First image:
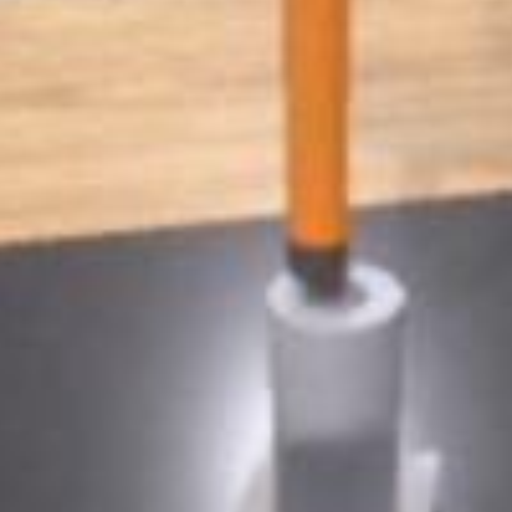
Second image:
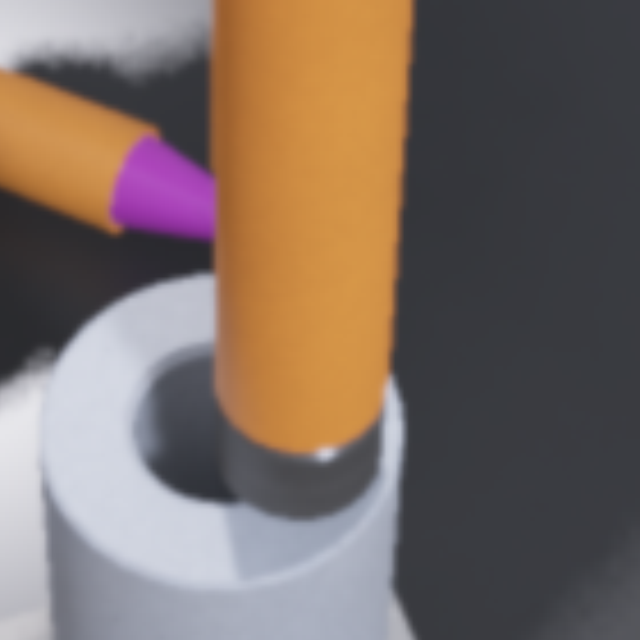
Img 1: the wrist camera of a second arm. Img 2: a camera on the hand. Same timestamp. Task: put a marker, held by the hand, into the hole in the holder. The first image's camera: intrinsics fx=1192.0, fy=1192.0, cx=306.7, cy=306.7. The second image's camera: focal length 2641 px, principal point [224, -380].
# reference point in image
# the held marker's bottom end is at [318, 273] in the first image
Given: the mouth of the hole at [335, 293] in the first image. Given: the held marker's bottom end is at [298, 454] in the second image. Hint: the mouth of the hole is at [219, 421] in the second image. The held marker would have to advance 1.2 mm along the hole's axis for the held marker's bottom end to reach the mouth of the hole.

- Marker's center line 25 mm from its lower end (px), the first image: [316, 153]
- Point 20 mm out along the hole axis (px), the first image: [335, 197]
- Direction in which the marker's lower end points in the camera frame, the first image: [0.01, 0.86, 0.50]
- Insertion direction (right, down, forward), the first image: [0.01, 0.86, 0.50]
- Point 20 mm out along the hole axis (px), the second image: [219, 243]
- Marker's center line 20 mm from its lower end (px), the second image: [304, 275]
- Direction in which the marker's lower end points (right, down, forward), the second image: [0.00, 0.78, 0.62]
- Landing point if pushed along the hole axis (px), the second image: [298, 464]
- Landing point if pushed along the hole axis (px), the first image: [318, 279]
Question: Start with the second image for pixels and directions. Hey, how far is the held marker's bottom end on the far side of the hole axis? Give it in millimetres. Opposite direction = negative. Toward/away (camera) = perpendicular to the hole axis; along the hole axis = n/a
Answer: -3
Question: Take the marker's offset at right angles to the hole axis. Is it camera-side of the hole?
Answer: Yes.
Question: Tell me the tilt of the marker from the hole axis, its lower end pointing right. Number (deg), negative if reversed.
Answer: 0
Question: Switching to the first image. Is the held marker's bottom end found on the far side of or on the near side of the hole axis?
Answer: Far side
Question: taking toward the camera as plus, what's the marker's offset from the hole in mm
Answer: -6 mm
